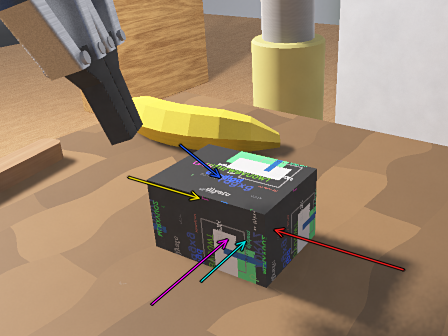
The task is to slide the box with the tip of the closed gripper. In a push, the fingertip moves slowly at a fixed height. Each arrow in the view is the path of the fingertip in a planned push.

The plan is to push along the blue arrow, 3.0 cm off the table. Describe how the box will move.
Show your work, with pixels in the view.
The push goes from (180, 145) to (219, 177).
In the view, it goes mostly right.
The center of mass is at (234, 208). Projected to the push's height, it's at (233, 187).
The push's line passes through the center of mass.
Pushing right, through the center of mass, slides it with almost no turn.
Answer: It slides along with almost no turn.
